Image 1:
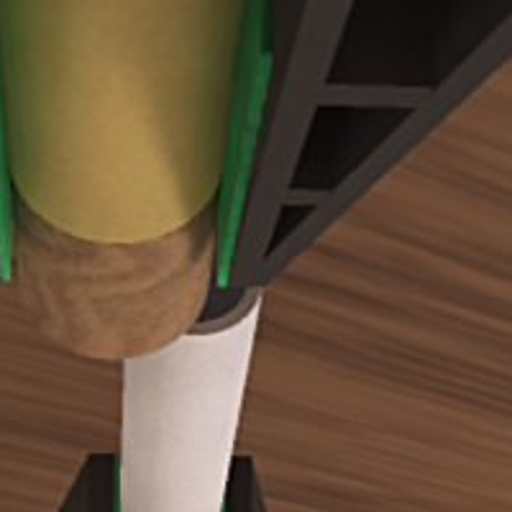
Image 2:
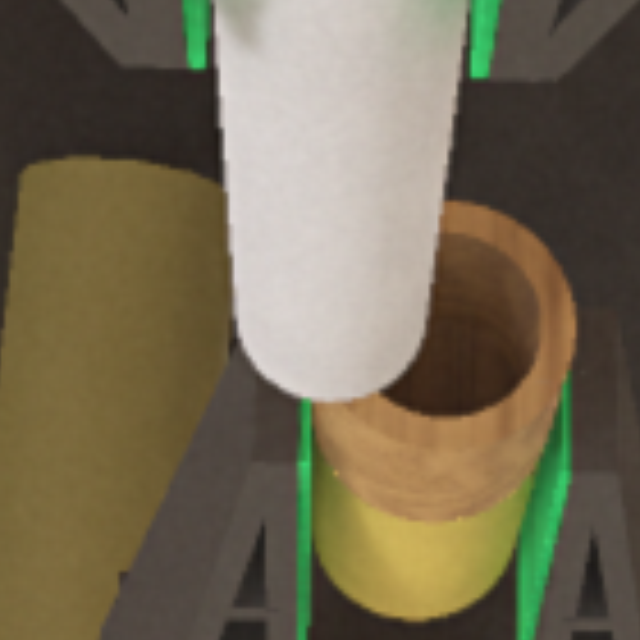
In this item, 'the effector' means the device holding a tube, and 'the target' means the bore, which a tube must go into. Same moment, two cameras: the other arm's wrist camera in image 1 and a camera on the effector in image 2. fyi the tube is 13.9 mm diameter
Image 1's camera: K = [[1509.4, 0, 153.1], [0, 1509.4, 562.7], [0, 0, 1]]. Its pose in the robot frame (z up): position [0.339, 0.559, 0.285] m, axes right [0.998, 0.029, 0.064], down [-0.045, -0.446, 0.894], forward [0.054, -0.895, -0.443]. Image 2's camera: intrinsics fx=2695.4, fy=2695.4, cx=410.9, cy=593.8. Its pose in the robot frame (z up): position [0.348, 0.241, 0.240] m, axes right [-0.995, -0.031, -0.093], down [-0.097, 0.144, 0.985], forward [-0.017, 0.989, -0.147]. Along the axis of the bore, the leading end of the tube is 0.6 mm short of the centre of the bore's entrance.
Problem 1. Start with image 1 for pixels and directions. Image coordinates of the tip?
(195, 275)
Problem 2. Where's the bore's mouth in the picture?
(114, 275)
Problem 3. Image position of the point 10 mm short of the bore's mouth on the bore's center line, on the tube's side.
(113, 326)
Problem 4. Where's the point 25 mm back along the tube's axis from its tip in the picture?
(182, 391)
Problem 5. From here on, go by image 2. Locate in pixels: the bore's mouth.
(444, 324)
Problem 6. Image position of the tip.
(331, 310)
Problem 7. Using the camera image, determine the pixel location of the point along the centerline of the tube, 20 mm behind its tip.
(334, 209)
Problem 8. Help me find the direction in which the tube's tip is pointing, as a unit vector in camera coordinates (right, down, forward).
[-0.04, 0.23, 0.97]
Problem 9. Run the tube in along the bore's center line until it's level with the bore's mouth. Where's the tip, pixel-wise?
(331, 312)
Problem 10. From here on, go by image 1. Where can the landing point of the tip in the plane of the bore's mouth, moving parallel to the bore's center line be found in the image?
(195, 272)
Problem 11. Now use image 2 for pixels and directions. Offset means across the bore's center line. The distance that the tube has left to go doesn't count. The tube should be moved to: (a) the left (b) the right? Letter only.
b
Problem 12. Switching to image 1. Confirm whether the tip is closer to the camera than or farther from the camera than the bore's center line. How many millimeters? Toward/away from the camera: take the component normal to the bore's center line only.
1.0 mm farther
